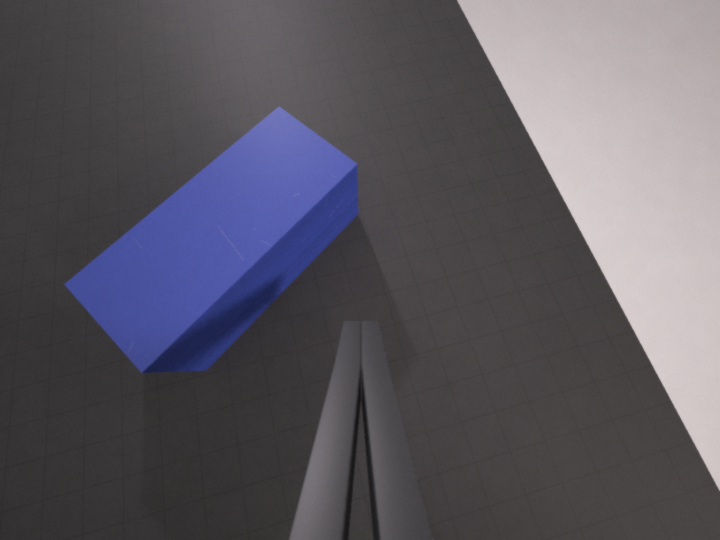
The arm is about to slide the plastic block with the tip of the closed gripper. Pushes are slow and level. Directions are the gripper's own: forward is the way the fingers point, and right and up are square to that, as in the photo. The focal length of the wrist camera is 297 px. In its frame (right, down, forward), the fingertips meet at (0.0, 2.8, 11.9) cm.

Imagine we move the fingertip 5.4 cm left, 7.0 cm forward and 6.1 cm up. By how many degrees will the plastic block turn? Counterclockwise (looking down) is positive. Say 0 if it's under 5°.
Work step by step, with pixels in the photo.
The push goes from (361, 339) to (253, 148).
In the photo, it goes mostly up.
The center of mass is at (241, 241). Projected to the push's height, it's at (225, 225).
The push's line passes right of the center of mass.
Pushing up, right of the center of mass, turns it counterclockwise.
Answer: 42

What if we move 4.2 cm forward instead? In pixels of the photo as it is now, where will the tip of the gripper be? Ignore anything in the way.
(361, 281)

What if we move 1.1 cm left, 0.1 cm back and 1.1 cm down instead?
(335, 359)
